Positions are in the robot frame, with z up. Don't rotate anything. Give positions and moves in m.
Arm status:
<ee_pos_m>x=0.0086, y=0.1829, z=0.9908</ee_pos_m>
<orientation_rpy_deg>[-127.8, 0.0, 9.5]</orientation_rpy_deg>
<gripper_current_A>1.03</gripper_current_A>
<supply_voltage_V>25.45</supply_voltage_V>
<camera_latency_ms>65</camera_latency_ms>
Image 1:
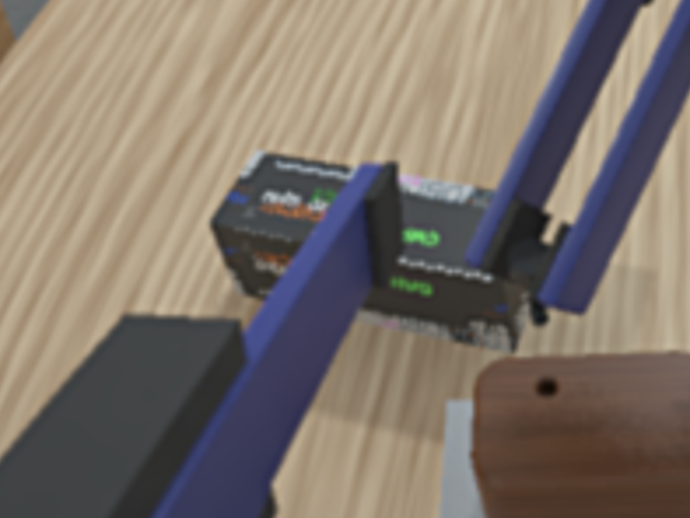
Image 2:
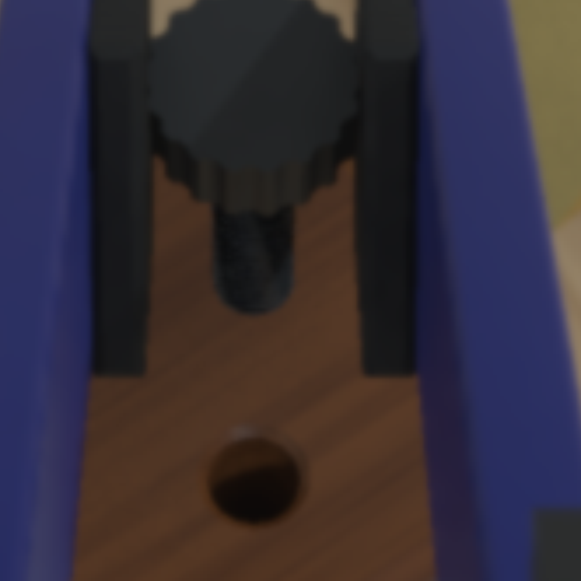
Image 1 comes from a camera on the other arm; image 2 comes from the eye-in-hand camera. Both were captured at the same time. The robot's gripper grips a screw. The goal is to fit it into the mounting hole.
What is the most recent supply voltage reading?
25.45 V
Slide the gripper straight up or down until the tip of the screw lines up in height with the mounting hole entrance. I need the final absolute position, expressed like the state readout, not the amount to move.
x=0.0086, y=0.1829, z=0.9677
